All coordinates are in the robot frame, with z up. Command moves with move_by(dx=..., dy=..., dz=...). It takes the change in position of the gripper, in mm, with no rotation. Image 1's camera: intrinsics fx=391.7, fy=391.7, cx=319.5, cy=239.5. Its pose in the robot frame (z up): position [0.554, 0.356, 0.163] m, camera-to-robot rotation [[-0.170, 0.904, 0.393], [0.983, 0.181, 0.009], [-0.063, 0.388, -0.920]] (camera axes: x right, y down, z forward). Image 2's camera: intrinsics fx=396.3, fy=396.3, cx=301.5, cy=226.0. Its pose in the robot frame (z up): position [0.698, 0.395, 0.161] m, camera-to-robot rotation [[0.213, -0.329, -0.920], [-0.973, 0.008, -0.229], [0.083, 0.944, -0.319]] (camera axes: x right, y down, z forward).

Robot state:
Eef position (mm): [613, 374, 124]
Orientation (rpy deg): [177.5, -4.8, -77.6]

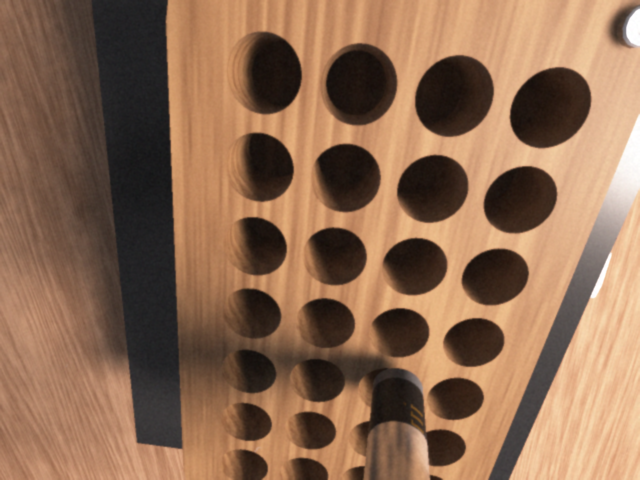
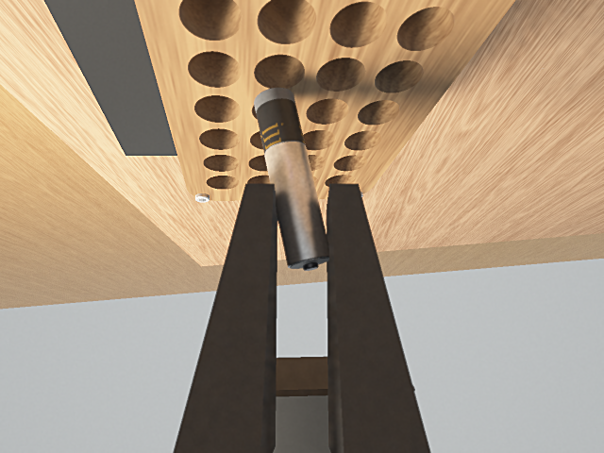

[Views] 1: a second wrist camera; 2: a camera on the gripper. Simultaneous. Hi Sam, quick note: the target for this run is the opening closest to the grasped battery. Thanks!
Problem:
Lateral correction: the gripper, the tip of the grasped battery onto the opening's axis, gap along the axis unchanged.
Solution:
move_by(dx=5, dy=-1, dz=0)
